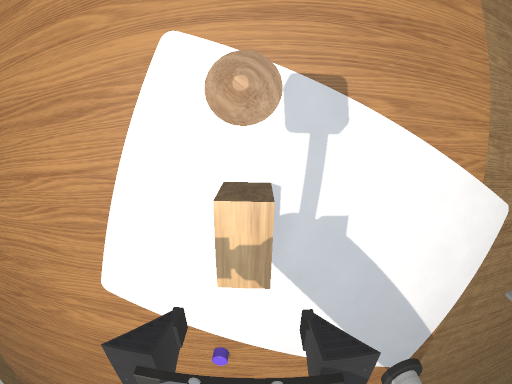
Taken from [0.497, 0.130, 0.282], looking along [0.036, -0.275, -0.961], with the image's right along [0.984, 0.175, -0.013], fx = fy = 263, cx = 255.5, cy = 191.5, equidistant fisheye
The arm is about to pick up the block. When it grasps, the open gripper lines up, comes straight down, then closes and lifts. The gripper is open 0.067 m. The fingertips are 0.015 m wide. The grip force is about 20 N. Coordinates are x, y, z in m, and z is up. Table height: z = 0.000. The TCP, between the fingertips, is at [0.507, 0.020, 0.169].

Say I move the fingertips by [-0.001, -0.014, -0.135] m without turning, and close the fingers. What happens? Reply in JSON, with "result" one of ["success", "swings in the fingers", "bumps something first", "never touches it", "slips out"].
{"result": "success"}
